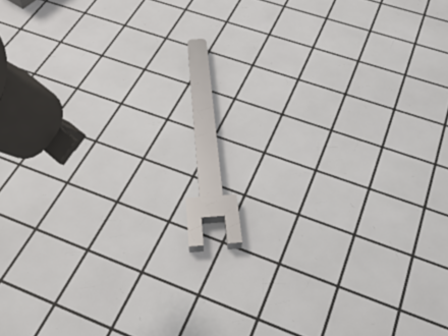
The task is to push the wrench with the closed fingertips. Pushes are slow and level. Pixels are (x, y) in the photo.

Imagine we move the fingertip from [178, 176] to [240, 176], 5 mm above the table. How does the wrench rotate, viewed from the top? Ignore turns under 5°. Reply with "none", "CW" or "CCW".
CCW
